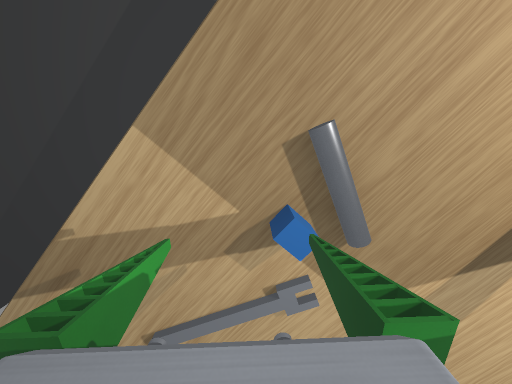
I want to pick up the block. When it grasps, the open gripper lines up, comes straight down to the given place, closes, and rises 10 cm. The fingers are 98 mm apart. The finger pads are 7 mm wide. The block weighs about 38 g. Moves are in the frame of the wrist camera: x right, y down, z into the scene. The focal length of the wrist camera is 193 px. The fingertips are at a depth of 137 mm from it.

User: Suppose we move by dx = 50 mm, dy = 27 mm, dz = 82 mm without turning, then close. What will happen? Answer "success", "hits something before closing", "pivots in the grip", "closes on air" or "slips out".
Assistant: slips out
